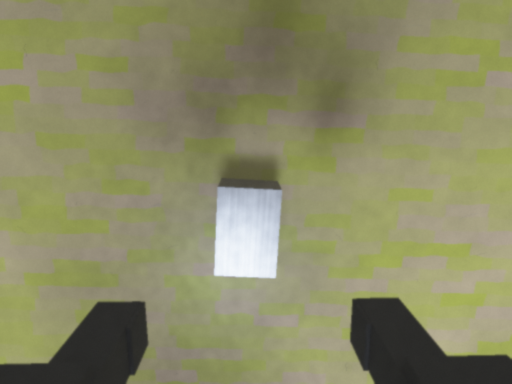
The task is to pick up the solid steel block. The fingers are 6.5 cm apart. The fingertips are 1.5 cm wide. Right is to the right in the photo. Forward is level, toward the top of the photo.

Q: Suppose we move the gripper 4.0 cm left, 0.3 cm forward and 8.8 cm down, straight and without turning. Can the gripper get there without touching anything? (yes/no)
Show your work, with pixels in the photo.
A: Path of the gripper's tip: [249, 321] to [176, 228]
Height above the table: 10.3 cm to 1.5 cm
After 8.5 cm, a finger hits the solid steel block at [245, 245].
Answer: no

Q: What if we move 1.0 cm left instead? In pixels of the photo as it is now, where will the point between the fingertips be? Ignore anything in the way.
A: [217, 321]

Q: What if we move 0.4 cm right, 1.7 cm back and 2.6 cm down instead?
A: [258, 323]
